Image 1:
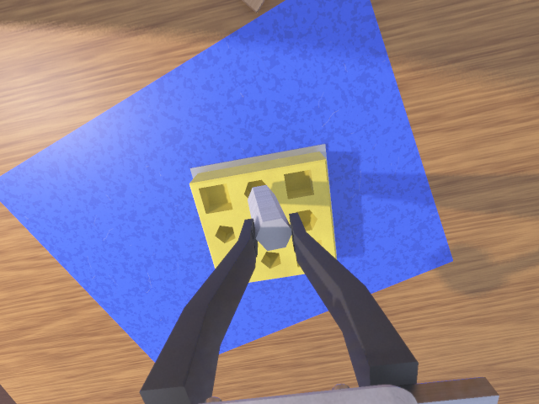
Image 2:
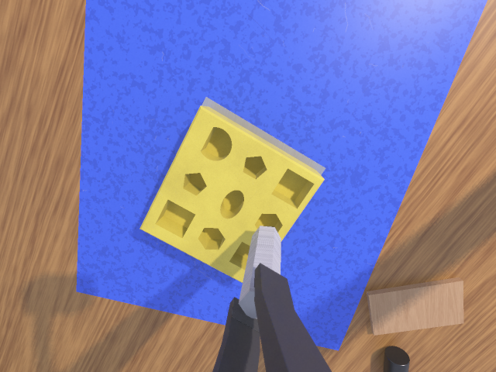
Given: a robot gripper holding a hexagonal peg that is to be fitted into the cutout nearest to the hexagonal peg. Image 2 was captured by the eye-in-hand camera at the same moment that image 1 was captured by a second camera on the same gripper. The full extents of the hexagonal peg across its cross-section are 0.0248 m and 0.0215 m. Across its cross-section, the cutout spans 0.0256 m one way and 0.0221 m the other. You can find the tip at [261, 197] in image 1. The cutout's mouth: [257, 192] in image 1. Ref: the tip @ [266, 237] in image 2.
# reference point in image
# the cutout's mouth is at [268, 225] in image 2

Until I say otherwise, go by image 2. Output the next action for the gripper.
Swing the hexagonal peg's tail end 5° to the right and 6° nearer to the camera, pivoting on its tip. Twist it 2° anticlockwise, as seen from its tail end. Shift the hexagonal peg 0.0024 m to the right and 0.0036 m nearer to the camera. Then push it straight in.
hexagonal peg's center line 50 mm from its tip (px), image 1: [269, 220]
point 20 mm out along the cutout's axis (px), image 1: [256, 199]
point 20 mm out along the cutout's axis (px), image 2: [269, 235]
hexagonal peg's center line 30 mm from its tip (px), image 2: [264, 260]
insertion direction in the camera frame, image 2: [0.05, -0.28, 0.96]
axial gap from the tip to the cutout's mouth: 0.0166 m
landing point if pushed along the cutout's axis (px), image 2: [266, 228]
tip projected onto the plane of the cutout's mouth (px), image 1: [261, 191]
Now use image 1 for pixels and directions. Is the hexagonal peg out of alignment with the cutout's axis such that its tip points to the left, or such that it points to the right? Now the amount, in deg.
left, 8°
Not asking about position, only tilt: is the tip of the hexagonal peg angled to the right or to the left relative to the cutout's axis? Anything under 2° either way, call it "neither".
left
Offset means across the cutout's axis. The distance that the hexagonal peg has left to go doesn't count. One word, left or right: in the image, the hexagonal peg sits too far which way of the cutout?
right
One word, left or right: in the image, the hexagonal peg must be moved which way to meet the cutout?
left
